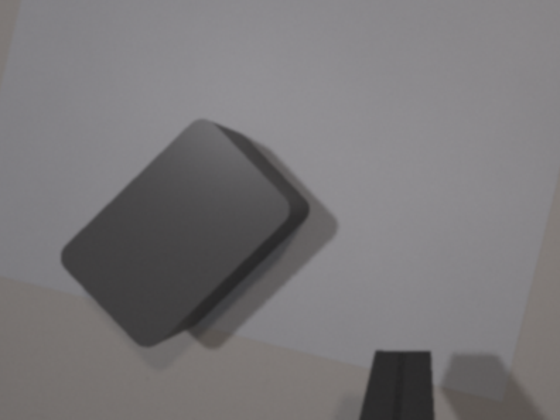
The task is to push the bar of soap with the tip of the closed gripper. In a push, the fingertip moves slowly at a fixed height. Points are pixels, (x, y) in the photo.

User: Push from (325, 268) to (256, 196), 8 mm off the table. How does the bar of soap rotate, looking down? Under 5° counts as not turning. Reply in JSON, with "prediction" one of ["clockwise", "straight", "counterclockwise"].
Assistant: {"prediction": "counterclockwise"}
